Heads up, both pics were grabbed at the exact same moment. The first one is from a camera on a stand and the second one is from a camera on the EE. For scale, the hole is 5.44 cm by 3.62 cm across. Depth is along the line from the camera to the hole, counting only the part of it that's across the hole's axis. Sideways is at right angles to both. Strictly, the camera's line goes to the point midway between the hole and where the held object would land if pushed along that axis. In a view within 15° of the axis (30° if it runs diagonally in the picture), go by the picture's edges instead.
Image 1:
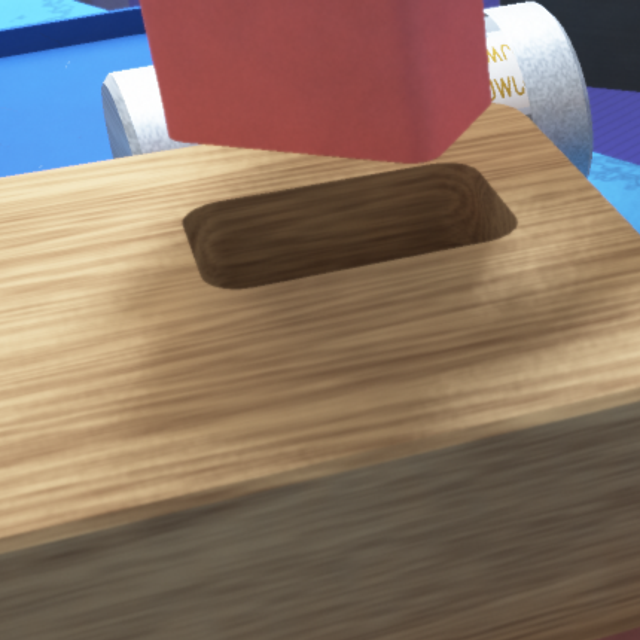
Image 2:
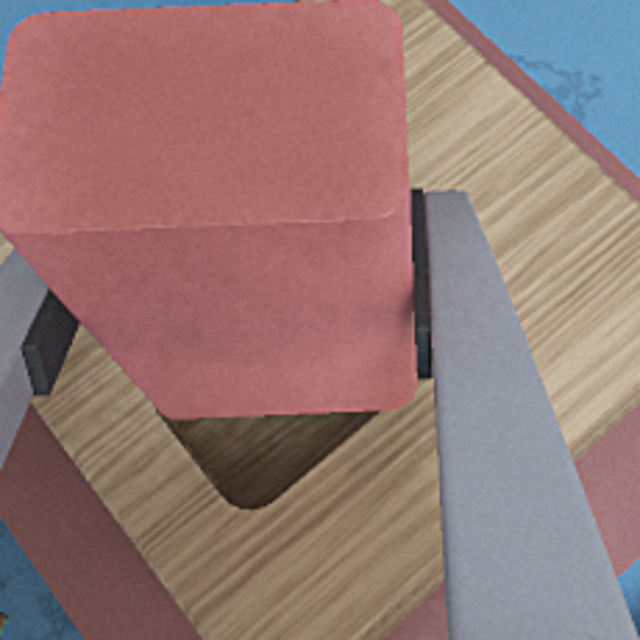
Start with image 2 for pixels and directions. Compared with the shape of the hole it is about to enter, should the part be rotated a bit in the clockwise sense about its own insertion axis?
No
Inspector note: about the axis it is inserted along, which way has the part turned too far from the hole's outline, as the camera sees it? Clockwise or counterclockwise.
clockwise
